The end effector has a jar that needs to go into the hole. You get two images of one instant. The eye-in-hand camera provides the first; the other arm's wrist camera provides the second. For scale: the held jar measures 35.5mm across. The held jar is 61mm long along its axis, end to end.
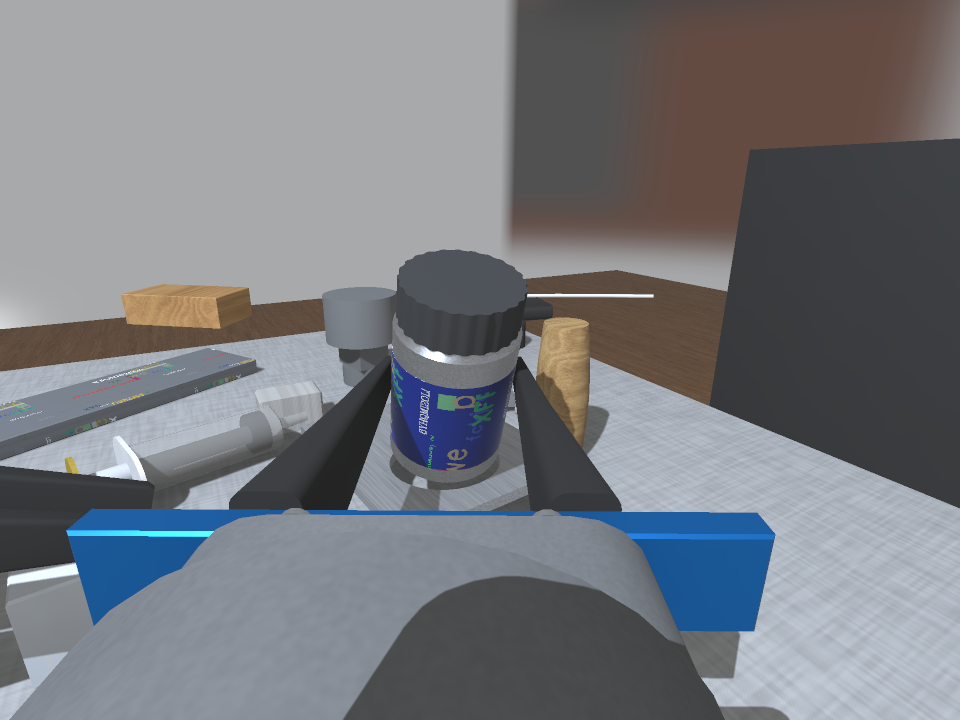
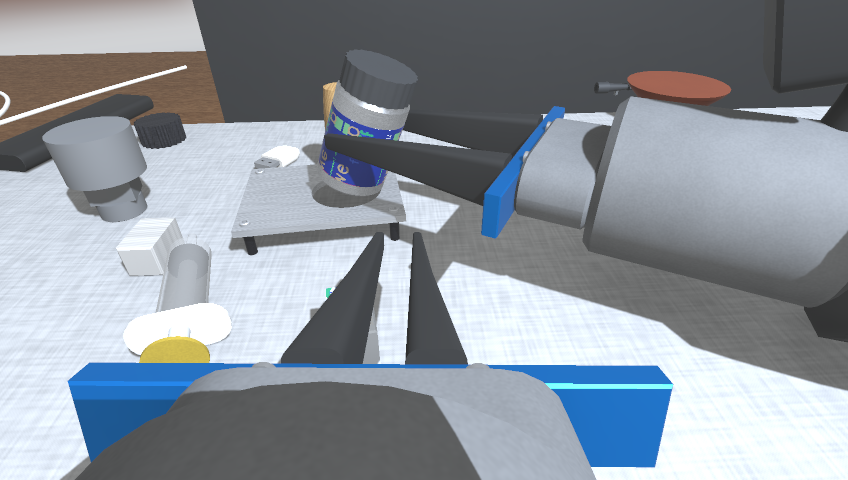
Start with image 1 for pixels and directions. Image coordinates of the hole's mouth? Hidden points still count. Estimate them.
(445, 459)
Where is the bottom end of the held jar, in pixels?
(444, 443)
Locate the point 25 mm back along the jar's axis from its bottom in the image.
(451, 385)
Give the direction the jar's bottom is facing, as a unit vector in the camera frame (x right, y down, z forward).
[-0.12, 0.79, 0.61]
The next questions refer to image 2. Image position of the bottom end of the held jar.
(349, 178)
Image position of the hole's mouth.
(346, 189)
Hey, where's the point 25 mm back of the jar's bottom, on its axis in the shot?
(361, 136)
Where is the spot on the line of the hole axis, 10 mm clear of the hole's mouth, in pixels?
(344, 173)
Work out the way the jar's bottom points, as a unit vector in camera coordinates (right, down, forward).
[-0.33, 0.75, 0.58]
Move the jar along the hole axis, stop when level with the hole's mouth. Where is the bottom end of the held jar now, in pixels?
(351, 190)
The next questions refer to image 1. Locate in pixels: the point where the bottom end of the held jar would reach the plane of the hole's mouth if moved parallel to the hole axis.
(445, 463)
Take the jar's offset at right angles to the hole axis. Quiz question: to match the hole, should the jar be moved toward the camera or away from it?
Away from it
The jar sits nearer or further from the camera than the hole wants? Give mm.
Nearer, 2.7 mm.
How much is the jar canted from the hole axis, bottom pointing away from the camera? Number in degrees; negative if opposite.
+19.6
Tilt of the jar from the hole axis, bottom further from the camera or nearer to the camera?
further
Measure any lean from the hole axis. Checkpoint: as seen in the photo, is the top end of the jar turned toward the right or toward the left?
right
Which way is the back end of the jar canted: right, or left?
It's canted right.
